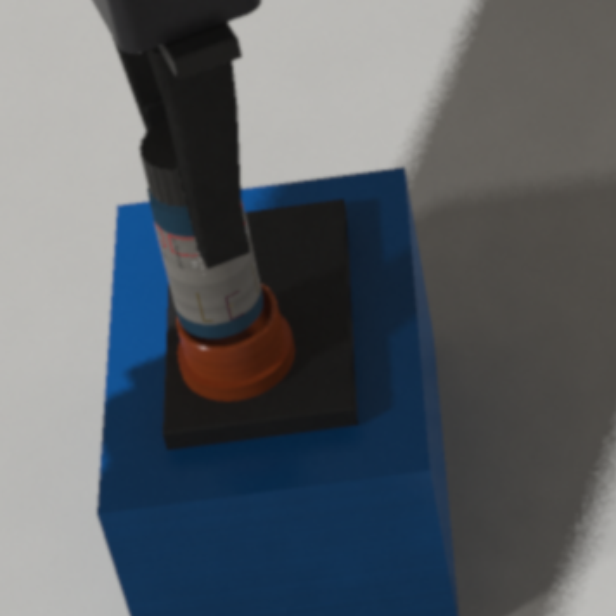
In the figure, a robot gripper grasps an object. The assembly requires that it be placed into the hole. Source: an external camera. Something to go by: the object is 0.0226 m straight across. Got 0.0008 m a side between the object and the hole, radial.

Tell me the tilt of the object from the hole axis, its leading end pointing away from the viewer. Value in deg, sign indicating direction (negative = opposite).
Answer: -1
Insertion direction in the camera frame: [0.12, 0.78, 0.62]
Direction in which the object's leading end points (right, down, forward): [0.11, 0.79, 0.60]
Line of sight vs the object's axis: 47°
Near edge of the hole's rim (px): (234, 344)
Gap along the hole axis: 1 mm
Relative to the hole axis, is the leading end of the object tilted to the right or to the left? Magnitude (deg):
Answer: 1° left
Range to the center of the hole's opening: 60.5 cm
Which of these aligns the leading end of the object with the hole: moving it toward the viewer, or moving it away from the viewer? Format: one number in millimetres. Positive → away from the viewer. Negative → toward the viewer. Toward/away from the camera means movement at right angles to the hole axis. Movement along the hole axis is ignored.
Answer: 1
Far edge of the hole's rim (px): (218, 281)
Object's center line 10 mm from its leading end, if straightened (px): (215, 285)
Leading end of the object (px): (221, 312)
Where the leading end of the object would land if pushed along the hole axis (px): (222, 316)
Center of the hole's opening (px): (226, 312)
